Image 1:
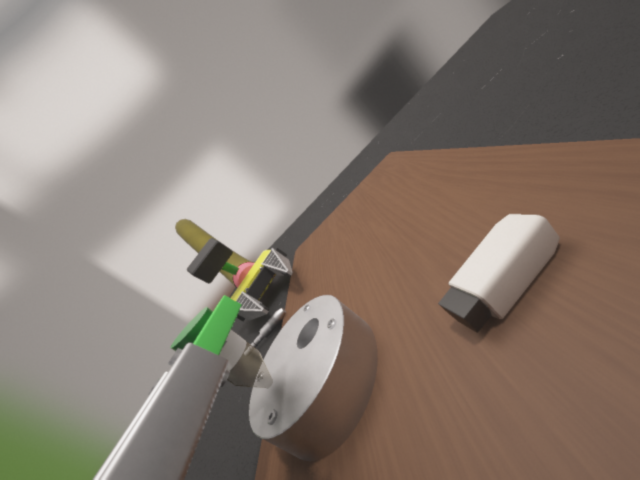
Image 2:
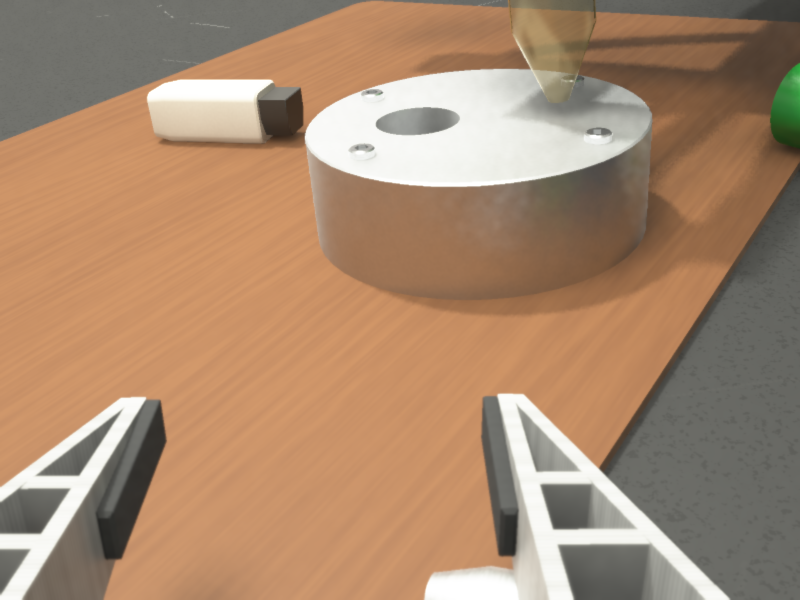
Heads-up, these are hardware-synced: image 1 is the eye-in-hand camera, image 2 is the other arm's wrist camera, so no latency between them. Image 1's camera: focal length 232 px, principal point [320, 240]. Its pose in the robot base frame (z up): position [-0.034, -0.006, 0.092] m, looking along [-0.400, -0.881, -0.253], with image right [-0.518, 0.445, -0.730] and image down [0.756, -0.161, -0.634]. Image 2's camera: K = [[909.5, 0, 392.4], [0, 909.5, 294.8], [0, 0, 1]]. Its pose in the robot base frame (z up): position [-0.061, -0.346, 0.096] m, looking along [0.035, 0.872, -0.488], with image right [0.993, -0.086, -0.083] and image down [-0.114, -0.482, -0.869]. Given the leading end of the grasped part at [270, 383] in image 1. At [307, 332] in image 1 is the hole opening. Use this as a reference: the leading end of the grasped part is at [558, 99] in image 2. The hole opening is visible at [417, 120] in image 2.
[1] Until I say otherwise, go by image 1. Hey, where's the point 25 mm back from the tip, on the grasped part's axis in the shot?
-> [235, 358]
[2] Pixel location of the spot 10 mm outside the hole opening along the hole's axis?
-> [295, 323]
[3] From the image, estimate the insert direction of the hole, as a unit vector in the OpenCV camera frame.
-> [0.73, 0.63, 0.25]
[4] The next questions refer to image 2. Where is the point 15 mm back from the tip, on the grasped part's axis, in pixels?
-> [553, 34]
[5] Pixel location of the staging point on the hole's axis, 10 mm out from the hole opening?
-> [414, 78]
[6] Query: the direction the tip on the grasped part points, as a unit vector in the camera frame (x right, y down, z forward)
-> [0.15, 0.88, 0.44]
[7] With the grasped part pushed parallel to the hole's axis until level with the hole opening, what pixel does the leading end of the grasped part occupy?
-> [558, 109]
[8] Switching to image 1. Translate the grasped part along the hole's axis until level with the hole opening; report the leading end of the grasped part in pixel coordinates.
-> [273, 385]
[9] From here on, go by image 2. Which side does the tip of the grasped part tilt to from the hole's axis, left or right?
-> right
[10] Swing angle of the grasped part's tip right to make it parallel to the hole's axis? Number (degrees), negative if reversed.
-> -4.3
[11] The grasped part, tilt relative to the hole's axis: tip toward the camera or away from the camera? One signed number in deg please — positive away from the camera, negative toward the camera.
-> -2.4
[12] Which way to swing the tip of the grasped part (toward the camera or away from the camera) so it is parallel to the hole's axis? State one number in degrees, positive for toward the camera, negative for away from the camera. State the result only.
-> -2.4
